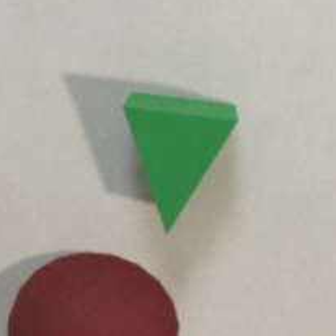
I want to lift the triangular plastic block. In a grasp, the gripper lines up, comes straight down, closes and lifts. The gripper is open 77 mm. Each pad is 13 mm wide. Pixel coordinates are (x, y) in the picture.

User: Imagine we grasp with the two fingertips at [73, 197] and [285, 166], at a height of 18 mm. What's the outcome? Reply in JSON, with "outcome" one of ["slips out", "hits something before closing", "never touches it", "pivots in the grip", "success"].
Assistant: {"outcome": "success"}
